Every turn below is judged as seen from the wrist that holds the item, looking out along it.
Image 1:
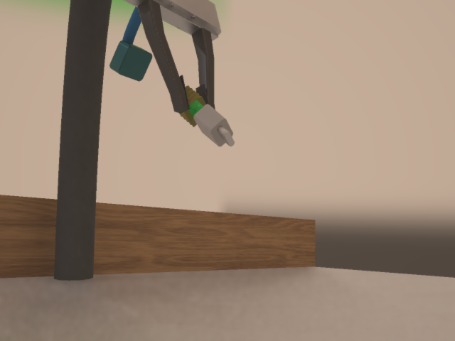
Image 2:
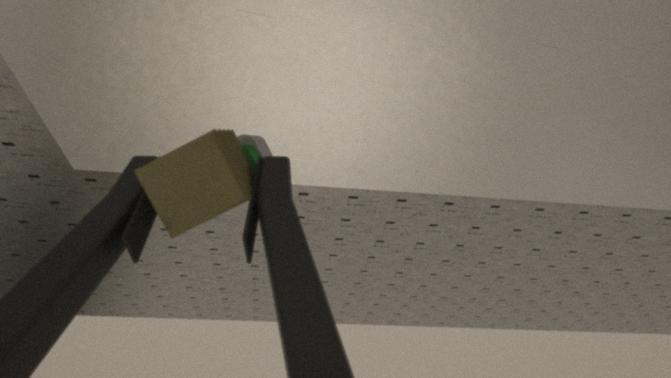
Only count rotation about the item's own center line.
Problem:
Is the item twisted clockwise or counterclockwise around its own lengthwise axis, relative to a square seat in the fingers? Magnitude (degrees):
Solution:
Counterclockwise, 27°
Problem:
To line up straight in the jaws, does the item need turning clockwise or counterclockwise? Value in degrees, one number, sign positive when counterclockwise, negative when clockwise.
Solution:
-27
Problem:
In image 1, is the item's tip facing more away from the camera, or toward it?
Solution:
Toward
